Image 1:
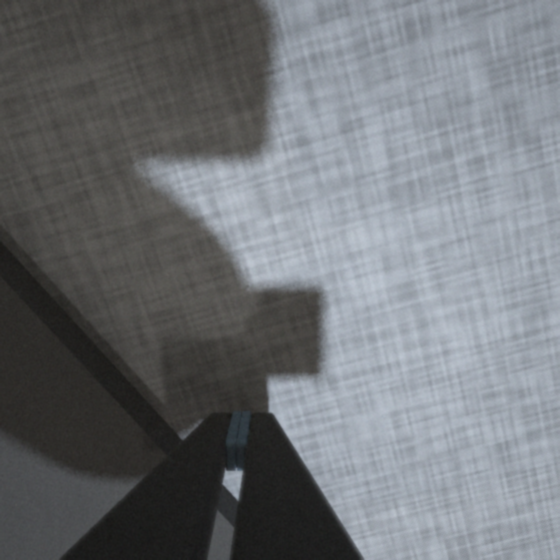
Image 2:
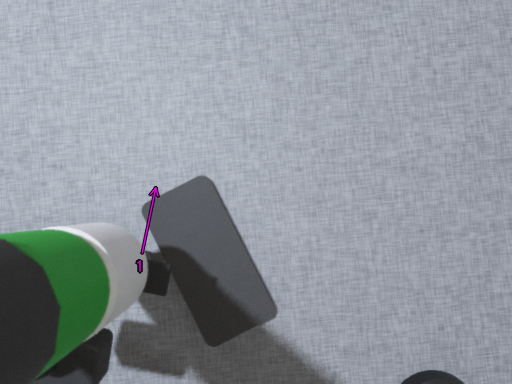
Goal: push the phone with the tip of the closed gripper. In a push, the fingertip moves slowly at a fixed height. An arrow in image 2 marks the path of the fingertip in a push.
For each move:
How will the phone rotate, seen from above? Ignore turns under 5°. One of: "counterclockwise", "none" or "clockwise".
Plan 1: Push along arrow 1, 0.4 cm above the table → clockwise
